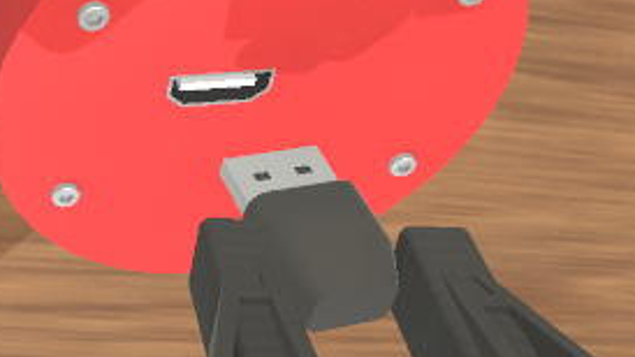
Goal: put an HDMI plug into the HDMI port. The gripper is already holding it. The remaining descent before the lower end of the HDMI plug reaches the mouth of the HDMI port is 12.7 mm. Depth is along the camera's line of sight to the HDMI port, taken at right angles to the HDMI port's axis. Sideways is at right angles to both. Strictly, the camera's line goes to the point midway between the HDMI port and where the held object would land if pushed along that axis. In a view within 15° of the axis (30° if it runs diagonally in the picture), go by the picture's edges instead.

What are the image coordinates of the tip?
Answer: (265, 162)
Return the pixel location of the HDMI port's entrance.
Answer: (219, 88)
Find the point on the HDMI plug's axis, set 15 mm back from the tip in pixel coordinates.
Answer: (313, 243)
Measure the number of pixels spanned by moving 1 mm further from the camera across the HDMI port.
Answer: 4.8
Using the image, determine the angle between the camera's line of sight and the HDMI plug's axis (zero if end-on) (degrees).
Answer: 54°
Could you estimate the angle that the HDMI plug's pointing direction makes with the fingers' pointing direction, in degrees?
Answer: 20°
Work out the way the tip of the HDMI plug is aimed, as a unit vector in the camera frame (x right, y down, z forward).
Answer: [-0.29, -0.69, 0.66]
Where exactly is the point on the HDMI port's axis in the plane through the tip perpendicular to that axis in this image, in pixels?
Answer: (247, 151)
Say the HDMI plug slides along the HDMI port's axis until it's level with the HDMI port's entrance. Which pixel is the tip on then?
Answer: (237, 99)
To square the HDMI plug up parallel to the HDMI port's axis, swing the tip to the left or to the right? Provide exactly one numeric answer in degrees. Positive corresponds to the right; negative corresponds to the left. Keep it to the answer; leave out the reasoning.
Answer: 6
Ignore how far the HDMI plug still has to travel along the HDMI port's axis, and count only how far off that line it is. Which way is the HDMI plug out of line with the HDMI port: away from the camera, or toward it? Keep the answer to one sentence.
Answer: It is out of line away from the camera.
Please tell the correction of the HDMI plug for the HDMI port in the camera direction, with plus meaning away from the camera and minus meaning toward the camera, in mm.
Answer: -4 mm
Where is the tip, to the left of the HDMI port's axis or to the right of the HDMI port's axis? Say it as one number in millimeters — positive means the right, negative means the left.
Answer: 2
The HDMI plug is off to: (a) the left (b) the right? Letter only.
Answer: b
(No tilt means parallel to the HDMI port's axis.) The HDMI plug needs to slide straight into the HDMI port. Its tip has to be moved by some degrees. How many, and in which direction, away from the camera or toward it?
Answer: 3 degrees, away from the camera.
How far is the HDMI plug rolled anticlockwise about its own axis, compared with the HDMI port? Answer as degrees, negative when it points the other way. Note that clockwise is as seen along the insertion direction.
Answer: -2
